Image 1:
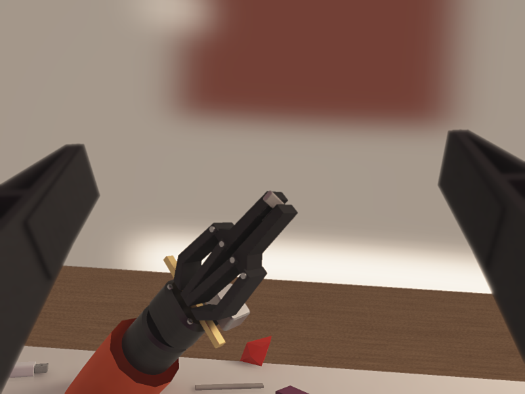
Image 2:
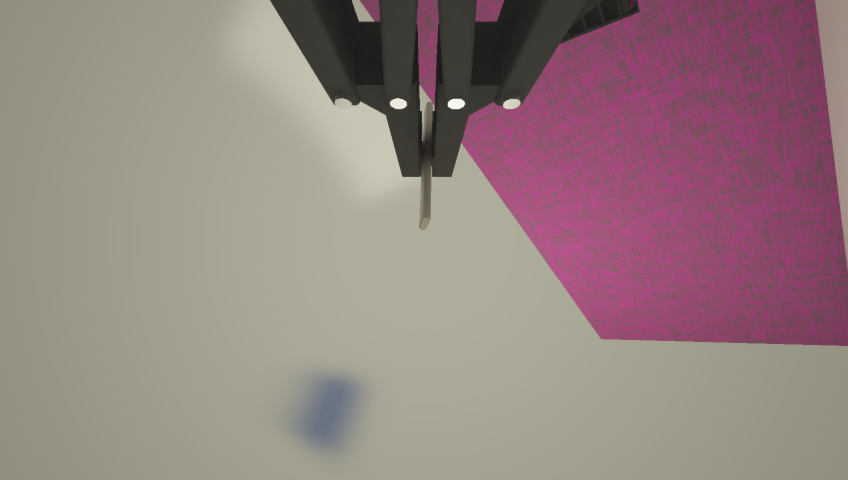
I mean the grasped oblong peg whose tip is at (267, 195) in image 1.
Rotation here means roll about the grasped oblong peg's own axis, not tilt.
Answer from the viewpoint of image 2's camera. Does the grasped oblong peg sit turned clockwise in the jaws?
yes
